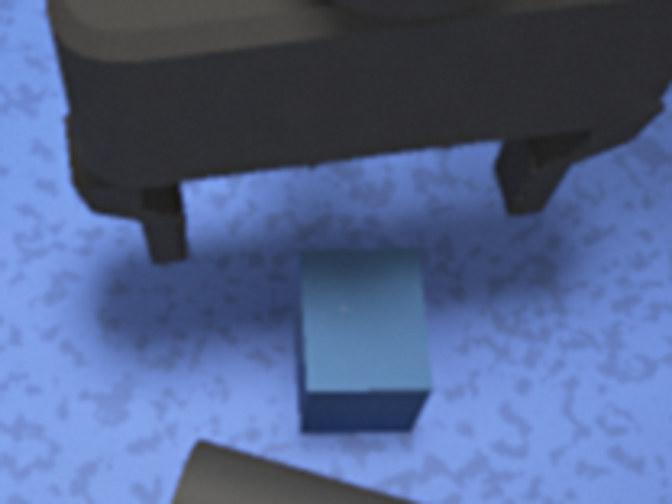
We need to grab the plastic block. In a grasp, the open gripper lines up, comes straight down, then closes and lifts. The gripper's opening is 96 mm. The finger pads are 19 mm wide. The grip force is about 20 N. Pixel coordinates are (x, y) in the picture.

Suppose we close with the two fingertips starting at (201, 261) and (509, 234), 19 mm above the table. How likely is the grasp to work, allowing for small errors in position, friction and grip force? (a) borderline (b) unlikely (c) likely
a
